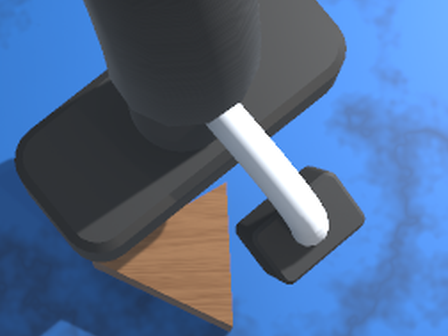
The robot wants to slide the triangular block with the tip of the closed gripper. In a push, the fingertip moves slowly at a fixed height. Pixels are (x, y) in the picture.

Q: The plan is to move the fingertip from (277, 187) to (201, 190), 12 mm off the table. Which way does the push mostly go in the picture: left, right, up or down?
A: left

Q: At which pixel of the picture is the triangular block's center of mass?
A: (183, 259)

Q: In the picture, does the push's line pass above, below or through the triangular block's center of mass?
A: Above it

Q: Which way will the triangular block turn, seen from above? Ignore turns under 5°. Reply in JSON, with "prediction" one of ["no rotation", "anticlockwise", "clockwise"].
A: {"prediction": "anticlockwise"}
